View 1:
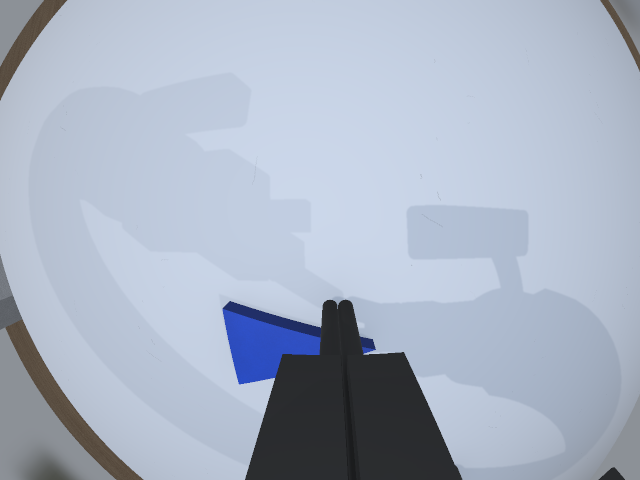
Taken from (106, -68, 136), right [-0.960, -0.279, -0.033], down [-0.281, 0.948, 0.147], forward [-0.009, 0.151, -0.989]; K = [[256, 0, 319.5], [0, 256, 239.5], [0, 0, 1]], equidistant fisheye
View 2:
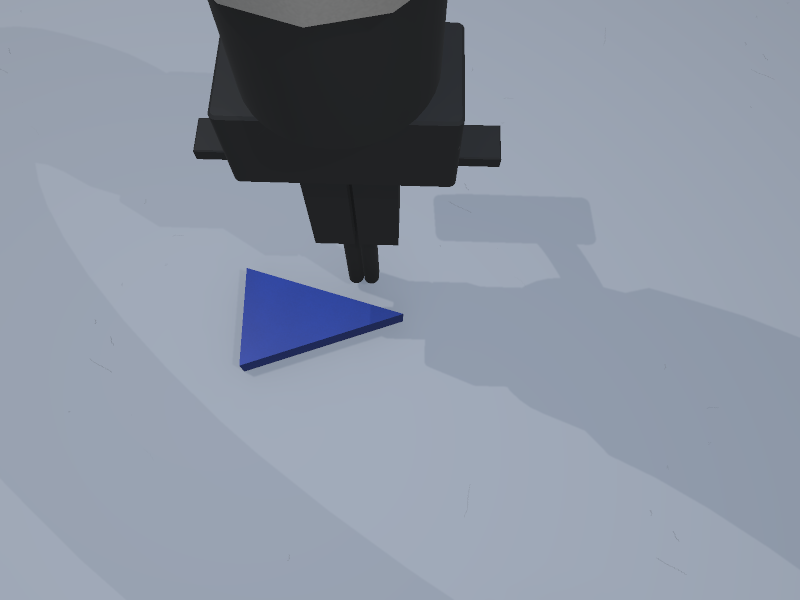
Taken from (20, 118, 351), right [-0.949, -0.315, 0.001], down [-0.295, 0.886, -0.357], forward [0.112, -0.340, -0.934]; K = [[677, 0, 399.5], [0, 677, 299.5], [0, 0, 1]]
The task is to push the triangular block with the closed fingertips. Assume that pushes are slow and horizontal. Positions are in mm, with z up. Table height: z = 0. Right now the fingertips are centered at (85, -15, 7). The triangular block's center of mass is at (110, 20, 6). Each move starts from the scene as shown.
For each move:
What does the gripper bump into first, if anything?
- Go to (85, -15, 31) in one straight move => Nothing
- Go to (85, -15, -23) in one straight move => The table
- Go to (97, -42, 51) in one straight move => Nothing
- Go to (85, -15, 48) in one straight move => Nothing
